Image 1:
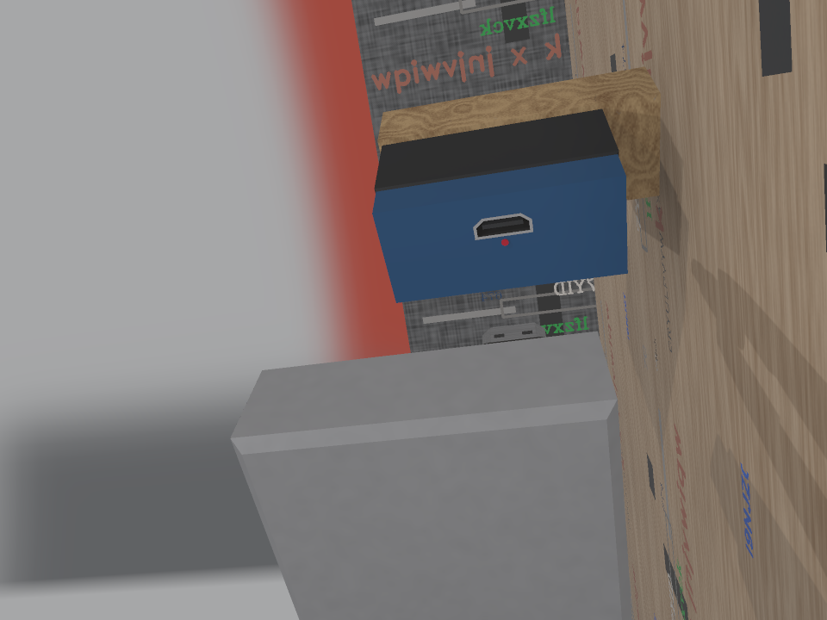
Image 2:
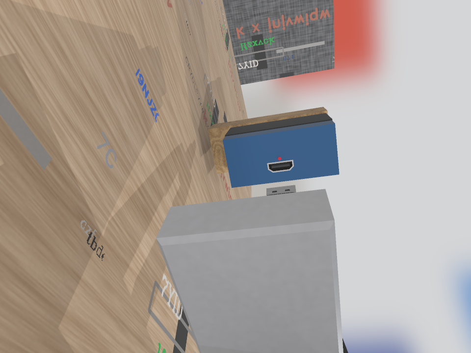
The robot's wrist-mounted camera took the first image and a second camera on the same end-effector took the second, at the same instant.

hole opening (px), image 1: (502, 226)
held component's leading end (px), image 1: (513, 333)
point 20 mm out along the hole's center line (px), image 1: (506, 268)
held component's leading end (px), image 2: (281, 190)
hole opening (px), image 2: (280, 166)
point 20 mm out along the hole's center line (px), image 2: (281, 176)
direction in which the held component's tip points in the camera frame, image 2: [0.09, -0.48, 0.88]
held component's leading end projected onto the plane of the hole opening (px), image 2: (280, 165)
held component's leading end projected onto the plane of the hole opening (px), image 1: (503, 229)
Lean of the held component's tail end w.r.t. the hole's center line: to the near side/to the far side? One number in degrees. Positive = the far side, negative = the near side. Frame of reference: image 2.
+10
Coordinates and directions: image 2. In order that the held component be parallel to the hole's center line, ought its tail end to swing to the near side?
yes
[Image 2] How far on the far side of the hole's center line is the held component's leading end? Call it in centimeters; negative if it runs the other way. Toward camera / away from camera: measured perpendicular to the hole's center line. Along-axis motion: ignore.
-0.10
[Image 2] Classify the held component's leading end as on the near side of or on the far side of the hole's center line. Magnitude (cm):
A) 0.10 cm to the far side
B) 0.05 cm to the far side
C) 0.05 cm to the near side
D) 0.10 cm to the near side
D
